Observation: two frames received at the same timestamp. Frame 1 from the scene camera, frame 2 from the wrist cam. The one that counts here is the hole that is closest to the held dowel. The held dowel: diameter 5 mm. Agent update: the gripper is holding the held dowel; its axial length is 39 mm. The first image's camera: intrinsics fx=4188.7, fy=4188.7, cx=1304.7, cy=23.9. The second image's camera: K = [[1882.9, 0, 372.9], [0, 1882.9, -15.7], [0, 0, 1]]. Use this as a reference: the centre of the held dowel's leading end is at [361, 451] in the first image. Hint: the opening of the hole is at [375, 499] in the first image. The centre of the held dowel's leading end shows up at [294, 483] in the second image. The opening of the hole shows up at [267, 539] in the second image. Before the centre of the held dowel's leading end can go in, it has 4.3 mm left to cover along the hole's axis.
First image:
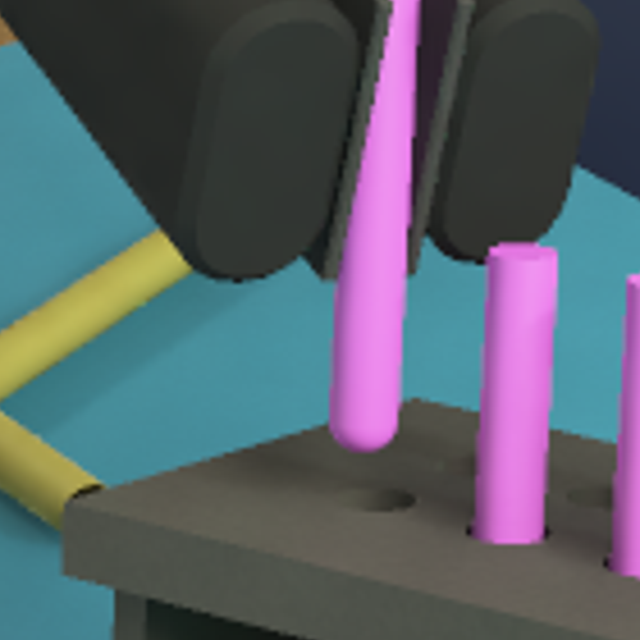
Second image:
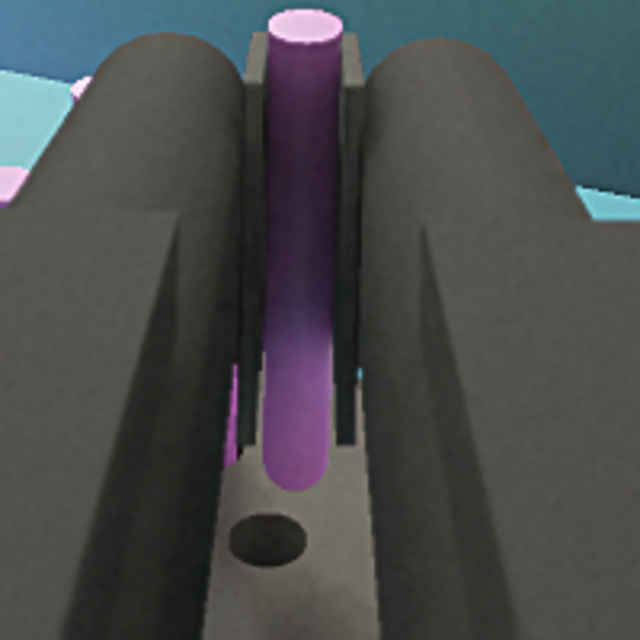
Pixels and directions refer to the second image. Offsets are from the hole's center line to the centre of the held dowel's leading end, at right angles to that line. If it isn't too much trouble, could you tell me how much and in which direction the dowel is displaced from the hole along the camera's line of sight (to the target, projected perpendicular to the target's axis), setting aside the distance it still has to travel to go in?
1.4 mm away from the camera

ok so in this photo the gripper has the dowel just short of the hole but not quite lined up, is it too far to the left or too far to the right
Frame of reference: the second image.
too far to the right

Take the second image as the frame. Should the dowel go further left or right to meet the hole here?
left
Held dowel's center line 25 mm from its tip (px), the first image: [378, 118]
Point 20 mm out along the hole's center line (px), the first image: [388, 237]
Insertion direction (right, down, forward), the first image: [-0.08, 0.98, 0.16]
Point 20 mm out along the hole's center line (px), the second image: [271, 321]
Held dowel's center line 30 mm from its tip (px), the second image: [302, 138]
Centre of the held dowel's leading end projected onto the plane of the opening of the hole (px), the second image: [293, 527]
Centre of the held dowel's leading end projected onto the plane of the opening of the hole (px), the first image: [359, 507]

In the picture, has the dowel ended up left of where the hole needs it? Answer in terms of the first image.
Yes

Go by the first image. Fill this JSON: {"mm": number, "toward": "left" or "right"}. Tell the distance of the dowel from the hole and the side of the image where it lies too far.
{"mm": 1.1, "toward": "left"}
